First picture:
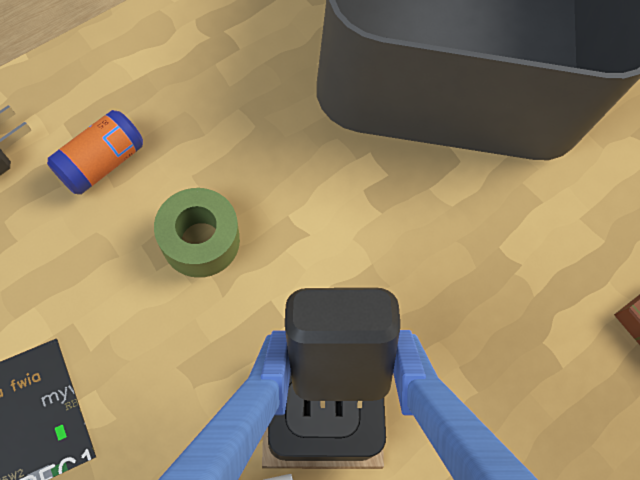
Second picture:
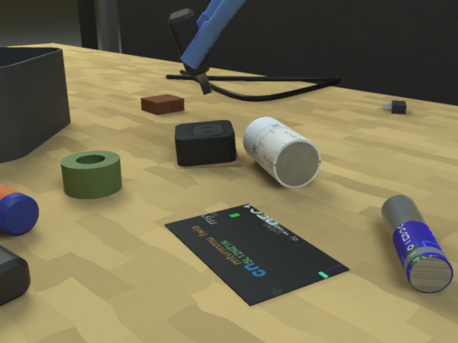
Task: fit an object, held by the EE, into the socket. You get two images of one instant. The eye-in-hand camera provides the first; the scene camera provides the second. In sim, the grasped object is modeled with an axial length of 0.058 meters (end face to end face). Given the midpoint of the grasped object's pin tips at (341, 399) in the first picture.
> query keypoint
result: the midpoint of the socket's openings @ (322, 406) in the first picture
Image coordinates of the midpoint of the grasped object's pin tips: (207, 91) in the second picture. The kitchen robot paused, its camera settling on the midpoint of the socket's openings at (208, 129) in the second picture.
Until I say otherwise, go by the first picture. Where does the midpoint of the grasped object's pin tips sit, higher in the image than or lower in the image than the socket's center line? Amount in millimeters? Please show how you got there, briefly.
Tip at (341, 399), socket at (322, 406)
Gap along the axis ≈ 27.9 mm
Pushed straight in, it lands at (333, 412)
Its miss has a component of 5.5 px down in the image
Scale that way ≈ 2.59 px/mm
Offset = 5.5 / 2.59 = 2.1 mm
Answer: 2.1 mm lower
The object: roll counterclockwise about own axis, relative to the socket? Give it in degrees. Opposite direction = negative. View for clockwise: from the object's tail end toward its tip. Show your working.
Across its tip, its midline runs from (320, 399) to (361, 399)
Matched to the socket, that would run from (320, 400) to (361, 399)
So it's rolled about 1° clockwise
Answer: -1
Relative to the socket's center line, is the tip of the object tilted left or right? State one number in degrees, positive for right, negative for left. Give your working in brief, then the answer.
Tip at (341, 399)
50 mm back along its center line: (342, 325)
If it were straight, that would be at (361, 368)
The difference has a component of 17.3 px left
At about 3.56 px/mm, that's 17.3 / 3.56 = 4.9 mm
Its tail end leans asin(4.9 / 50) = 6° that way, so its tip points right
Answer: 6
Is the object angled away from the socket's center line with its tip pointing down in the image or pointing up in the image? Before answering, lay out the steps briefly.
Tip at (341, 399)
50 mm back along its center line: (342, 325)
If it were straight, that would be at (361, 368)
The difference has a component of 44.0 px up in the image
At about 3.52 px/mm, that's 44.0 / 3.52 = 12.5 mm
Its tail end leans asin(12.5 / 50) = 14° that way, so its tip points down in the image
Answer: Down
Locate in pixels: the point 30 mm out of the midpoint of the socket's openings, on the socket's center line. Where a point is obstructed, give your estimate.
(329, 392)
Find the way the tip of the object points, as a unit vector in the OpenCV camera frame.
[0.03, 0.63, 0.78]
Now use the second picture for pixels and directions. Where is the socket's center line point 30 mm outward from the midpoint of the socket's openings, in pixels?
(204, 89)
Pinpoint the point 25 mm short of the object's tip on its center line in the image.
(195, 59)
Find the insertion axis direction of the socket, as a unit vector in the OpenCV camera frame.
[0.07, 0.93, 0.35]
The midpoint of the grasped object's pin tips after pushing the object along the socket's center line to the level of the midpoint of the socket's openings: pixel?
(210, 127)
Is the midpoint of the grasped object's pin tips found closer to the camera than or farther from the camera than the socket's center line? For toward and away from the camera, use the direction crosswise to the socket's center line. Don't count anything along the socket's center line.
Farther
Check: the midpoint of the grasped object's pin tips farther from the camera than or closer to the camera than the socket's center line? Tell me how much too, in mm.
4.2 mm farther
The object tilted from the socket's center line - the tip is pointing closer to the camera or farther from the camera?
Farther
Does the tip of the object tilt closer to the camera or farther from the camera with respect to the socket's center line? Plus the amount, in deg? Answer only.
6 deg farther
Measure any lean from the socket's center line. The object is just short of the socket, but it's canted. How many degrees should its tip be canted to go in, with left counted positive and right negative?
+14°
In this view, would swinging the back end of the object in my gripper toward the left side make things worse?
Yes
